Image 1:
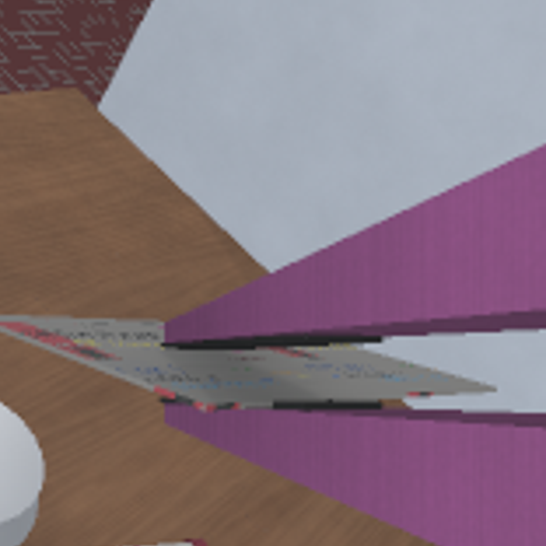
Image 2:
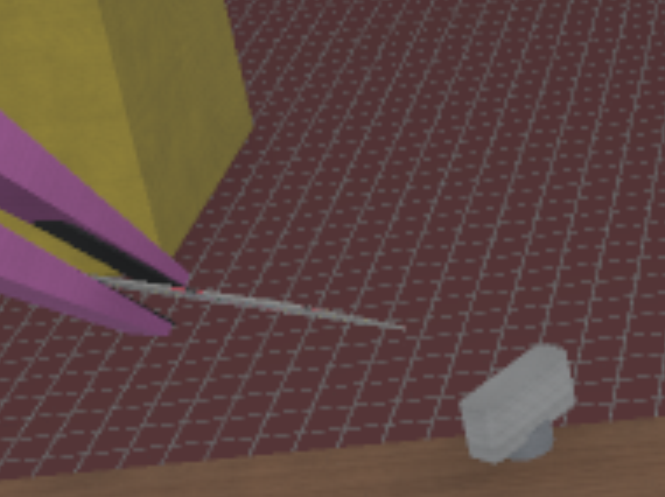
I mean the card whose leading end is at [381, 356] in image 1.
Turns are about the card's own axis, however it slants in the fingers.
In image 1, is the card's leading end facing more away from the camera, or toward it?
away

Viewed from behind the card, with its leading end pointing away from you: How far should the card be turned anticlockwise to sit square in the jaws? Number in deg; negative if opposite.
15
